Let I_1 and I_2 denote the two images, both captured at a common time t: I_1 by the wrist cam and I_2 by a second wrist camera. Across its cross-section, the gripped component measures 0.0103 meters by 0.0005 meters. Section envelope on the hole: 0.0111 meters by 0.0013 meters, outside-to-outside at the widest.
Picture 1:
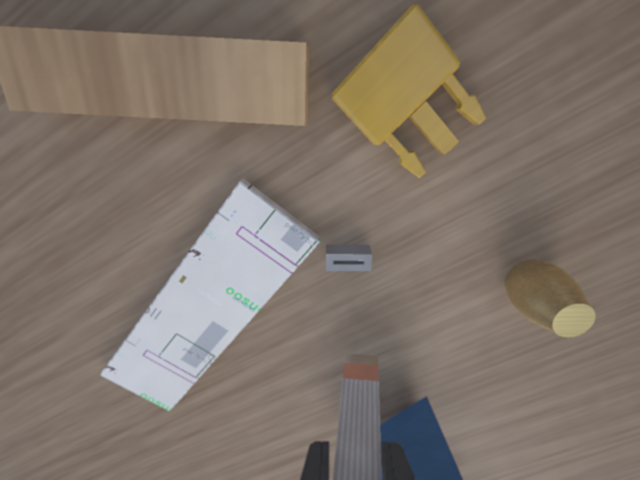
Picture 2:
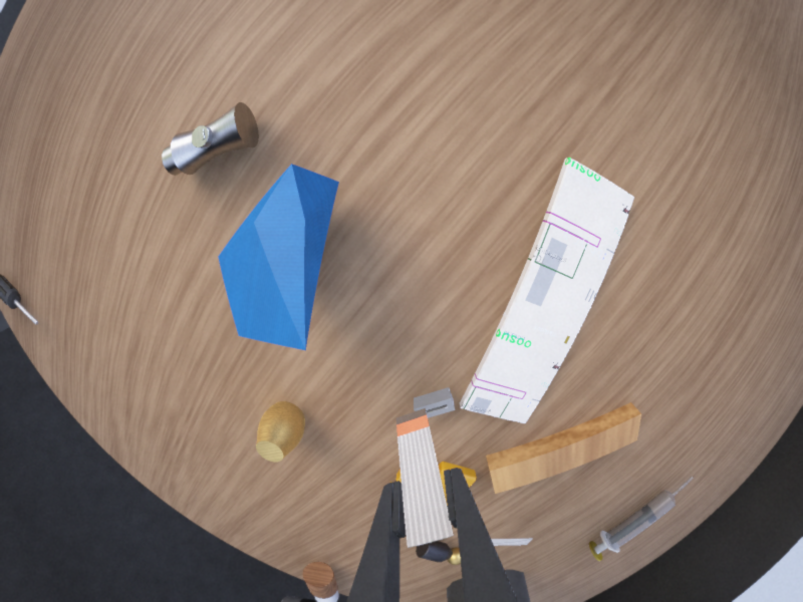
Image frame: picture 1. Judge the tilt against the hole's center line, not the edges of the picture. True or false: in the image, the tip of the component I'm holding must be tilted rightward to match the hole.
False
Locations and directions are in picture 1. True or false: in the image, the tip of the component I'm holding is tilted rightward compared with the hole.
True
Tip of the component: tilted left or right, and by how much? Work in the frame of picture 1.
Right by 6°
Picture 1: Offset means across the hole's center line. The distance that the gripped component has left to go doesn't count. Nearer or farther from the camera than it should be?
farther
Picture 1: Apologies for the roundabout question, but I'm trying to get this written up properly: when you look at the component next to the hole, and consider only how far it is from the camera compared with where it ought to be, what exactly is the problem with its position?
It's too far from the camera
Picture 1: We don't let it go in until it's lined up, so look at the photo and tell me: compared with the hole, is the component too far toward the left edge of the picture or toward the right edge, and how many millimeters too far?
Toward the right edge, 1.2 mm
